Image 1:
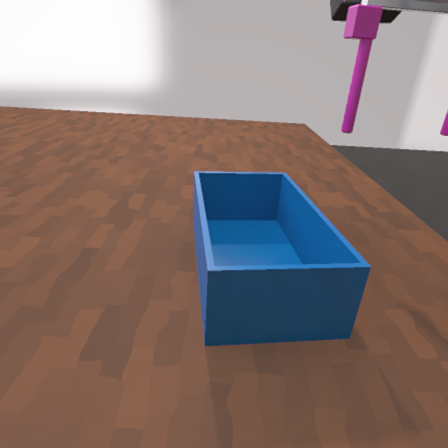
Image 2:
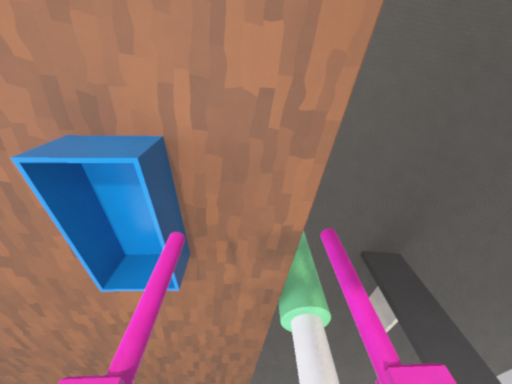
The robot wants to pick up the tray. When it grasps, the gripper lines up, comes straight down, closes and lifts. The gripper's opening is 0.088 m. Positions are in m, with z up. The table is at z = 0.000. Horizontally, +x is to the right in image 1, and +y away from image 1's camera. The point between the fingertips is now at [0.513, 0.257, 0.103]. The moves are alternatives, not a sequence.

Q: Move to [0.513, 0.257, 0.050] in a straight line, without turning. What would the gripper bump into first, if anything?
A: Nothing

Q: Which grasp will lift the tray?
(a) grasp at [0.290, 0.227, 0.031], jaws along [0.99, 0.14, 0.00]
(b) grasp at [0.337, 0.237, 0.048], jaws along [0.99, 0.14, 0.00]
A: (b)

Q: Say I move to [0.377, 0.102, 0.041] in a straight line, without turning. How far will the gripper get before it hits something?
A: About 0.172 m
